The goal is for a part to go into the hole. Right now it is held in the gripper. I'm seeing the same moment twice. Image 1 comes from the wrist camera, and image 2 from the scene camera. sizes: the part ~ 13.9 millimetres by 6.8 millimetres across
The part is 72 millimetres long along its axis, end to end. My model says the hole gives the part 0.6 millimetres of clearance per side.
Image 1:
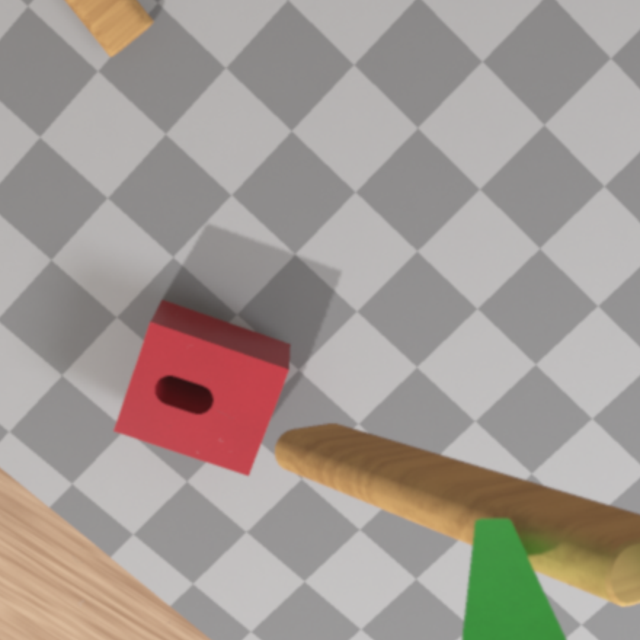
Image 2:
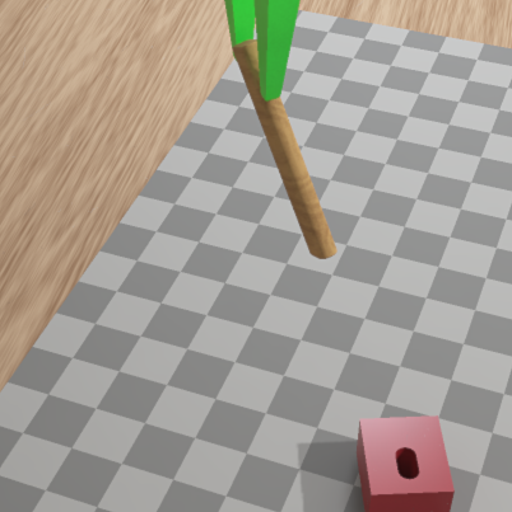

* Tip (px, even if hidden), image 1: [311, 446]
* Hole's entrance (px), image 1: [184, 395]
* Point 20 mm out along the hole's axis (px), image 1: [174, 425]
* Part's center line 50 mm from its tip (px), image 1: [514, 517]
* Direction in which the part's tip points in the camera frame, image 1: [-0.49, -0.06, 0.87]
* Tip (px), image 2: [324, 253]
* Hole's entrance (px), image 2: [407, 463]
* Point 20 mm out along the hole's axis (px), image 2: [412, 429]
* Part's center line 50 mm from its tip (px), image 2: [270, 111]
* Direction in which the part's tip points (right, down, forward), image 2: [0.37, 0.86, 0.35]
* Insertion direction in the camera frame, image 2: [0.02, 0.68, 0.73]
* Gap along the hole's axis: 88 mm
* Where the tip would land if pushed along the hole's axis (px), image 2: [314, 422]
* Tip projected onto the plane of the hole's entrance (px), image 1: [310, 303]
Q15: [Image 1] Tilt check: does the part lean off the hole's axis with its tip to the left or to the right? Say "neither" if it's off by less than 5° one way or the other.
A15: Left
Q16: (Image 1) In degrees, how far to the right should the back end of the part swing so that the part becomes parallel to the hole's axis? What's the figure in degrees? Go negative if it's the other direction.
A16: -27
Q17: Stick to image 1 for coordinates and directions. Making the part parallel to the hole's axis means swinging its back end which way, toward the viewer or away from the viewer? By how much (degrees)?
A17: Away, 17°
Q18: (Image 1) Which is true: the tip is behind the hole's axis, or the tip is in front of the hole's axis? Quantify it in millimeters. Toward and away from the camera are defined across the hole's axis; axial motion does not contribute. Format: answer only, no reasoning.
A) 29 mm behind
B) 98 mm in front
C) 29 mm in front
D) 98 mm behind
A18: C
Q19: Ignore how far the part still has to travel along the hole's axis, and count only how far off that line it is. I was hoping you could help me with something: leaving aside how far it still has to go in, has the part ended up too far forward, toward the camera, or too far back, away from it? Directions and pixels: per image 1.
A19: forward
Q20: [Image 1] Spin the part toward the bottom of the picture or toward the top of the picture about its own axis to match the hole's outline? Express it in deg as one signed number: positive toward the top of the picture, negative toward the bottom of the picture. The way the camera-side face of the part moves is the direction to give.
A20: +19
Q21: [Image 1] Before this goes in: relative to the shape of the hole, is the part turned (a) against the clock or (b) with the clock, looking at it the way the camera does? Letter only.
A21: a
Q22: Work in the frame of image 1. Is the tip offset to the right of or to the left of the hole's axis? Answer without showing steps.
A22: Right
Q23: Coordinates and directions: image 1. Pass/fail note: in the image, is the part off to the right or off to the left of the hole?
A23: Off to the right
